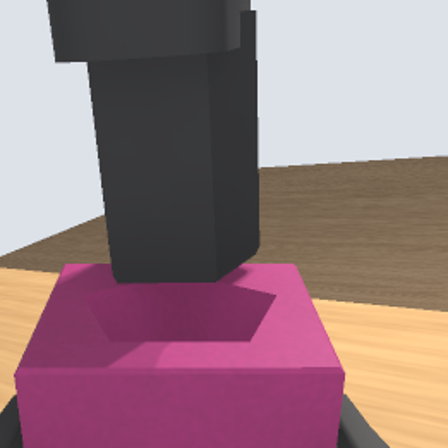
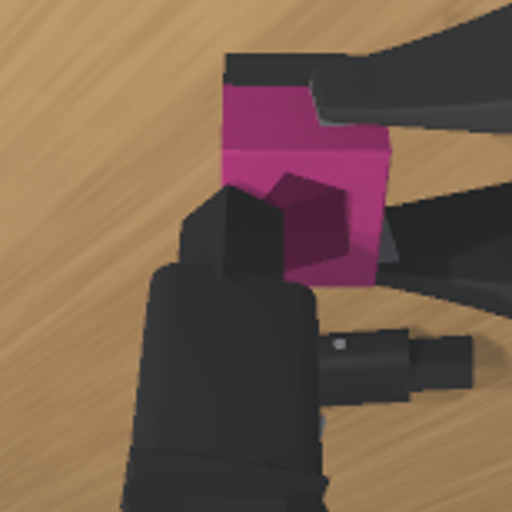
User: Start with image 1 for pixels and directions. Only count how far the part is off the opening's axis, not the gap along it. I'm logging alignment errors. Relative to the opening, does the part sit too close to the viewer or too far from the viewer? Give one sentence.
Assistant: It sits too far from the viewer.
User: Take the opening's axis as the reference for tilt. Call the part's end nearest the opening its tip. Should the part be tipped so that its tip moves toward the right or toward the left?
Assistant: Its tip should move toward the left.
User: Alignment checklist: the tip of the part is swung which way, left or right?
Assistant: right
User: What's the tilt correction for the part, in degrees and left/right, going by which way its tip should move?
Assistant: 3.8° left
